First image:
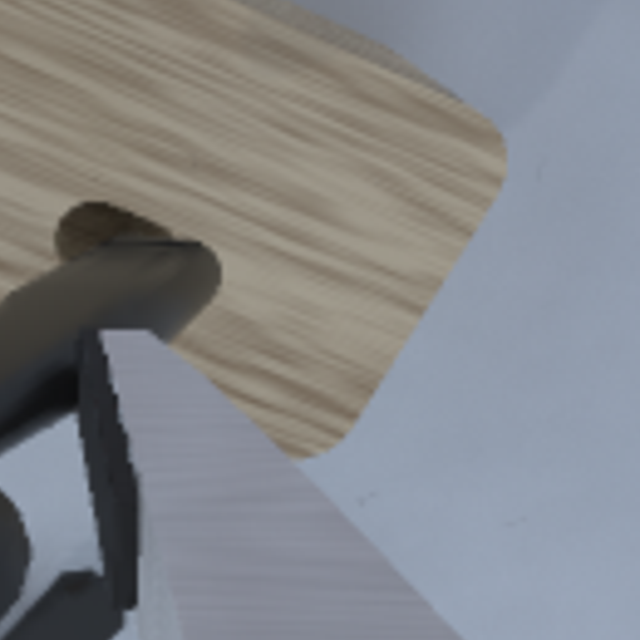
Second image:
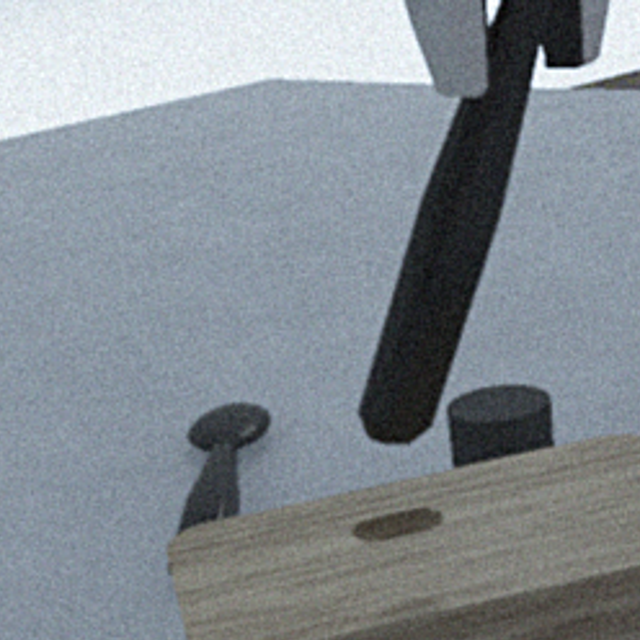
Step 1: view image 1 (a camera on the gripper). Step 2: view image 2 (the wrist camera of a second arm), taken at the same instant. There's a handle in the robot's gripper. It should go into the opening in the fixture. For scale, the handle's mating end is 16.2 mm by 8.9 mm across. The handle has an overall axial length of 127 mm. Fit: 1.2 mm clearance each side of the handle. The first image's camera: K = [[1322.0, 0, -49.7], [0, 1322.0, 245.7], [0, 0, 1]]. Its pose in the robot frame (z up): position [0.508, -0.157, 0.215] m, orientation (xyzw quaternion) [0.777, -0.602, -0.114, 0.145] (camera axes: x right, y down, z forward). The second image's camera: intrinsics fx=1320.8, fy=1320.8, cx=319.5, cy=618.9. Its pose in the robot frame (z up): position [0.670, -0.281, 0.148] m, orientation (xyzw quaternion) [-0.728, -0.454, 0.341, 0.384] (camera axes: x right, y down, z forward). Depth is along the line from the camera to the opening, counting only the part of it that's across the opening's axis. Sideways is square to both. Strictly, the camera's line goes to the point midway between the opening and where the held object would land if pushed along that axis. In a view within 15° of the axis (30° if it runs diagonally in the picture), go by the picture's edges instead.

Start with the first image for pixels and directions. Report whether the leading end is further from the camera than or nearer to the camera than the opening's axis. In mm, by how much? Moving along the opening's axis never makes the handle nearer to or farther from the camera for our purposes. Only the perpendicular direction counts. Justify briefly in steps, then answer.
The first image: leading end at [162, 267], opening at [117, 248]
The second image: leading end at [388, 438], opening at [397, 524]
Let g be the gap along the axis, d the offset away from the first image's camera, and s the offset to the right in the first image
s ≈ 4.9 mm
In the first image it looks 4.0 mm out along the axis: 0.38 g + 0.92 d - 0.03 s = 4.0
In the second image it looks 15.9 mm out along the axis: 0.91 g + 0.23 d - 0.34 s = 15.9
Solving: g = 20.3 mm, d = -3.9 mm
Final answer: Nearer, 3.9 mm

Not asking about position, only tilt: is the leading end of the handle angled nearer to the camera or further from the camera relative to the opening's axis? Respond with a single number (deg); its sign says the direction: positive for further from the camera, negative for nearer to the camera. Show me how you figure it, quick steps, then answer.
Leading end at [162, 267]
50 mm back along its center line: [52, 348]
If it were straight, that would be at [243, 473]
The difference has a component of 154.6 px nearer to the camera
At about 9.67 px/mm, that's 154.6 / 9.67 = 16.0 mm
Its tail end leans asin(16.0 / 50) = 19° that way, so its leading end points further from the camera
Final answer: 19

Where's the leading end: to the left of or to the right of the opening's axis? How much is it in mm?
Right, 4.9 mm

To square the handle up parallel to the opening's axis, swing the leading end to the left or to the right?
Left

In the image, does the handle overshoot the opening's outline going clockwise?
No.
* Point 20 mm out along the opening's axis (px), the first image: [134, 304]
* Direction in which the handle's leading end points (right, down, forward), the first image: [0.35, -0.13, 0.93]
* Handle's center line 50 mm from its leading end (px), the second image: [474, 167]
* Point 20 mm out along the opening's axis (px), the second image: [384, 429]
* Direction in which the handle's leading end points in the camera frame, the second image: [-0.27, 0.86, 0.43]
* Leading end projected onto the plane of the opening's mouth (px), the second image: [401, 537]
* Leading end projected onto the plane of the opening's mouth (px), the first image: [141, 212]
